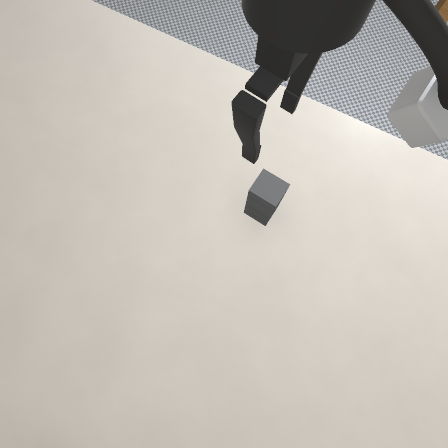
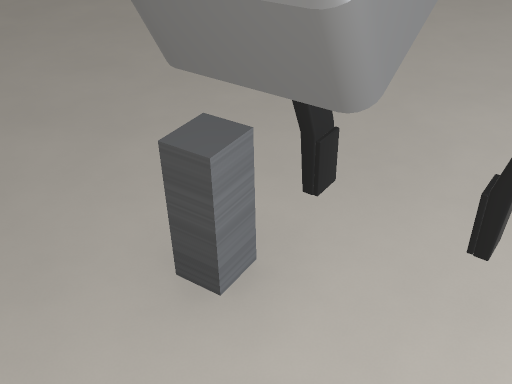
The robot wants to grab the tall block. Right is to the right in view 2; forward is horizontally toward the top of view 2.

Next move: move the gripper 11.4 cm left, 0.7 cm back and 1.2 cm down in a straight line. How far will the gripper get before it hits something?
About 2.5 cm
